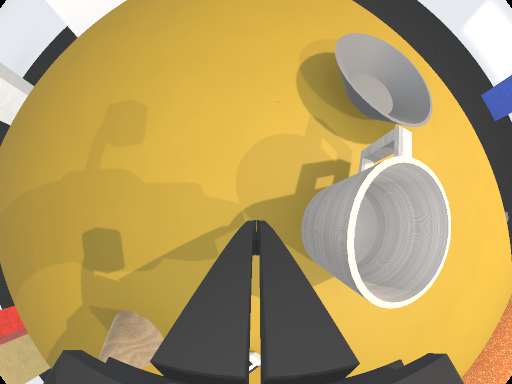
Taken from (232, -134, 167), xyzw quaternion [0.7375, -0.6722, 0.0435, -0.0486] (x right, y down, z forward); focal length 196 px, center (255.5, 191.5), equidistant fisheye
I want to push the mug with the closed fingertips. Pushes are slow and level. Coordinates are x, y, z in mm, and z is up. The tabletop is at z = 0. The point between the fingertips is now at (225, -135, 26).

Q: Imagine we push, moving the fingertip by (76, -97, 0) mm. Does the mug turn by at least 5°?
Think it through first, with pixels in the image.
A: The push goes from (256, 227) to (374, 145).
In the image, it goes mostly right.
The center of mass is at (365, 221). Projected to the push's height, it's at (358, 221).
The push's line passes above the center of mass.
Pushing right, above the center of mass, turns it clockwise.
Answer: Yes.

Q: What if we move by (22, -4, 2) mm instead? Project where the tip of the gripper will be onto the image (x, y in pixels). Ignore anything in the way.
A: (264, 197)

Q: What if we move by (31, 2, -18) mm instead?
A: (257, 188)

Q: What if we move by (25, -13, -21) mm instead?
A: (274, 197)
